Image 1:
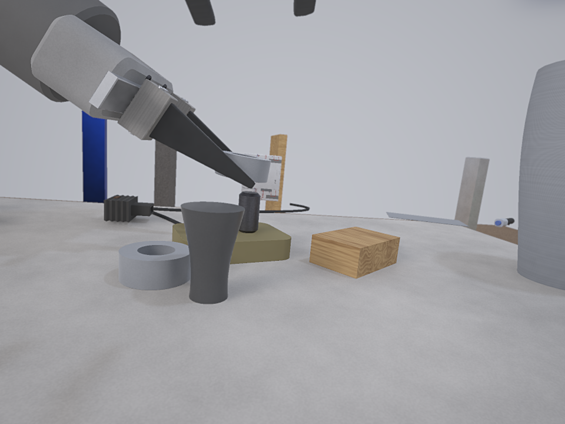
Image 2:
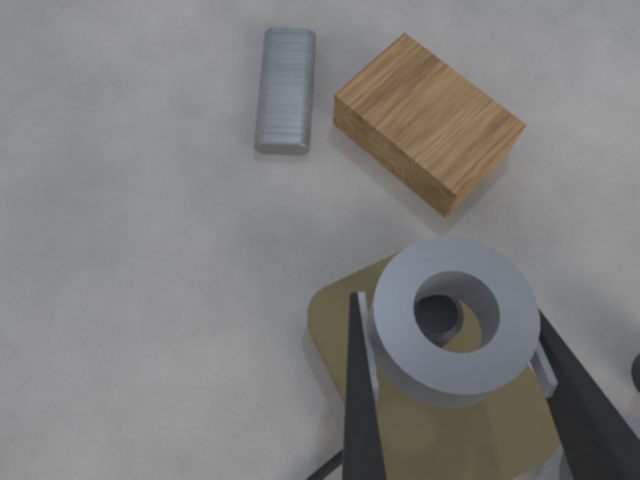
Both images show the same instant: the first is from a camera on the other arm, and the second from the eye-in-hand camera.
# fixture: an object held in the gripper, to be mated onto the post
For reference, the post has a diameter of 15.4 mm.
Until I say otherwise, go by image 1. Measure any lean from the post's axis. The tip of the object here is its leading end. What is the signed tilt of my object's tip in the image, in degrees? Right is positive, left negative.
-6°

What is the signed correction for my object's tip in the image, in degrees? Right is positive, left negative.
6°

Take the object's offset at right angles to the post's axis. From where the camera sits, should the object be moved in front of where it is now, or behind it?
in front

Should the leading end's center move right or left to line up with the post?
Right

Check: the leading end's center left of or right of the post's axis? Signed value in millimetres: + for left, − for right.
7
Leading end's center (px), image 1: (241, 177)
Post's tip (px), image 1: (250, 192)
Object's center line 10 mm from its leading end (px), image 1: (243, 163)
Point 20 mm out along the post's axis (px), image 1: (252, 164)
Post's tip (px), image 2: (437, 312)
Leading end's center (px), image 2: (442, 331)
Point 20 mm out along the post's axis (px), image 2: (453, 293)
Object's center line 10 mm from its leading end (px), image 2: (451, 318)
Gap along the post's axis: 10 mm
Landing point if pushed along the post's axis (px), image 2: (434, 339)
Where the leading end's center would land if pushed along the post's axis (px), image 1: (240, 191)

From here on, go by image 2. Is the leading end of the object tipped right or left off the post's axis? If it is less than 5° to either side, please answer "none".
none
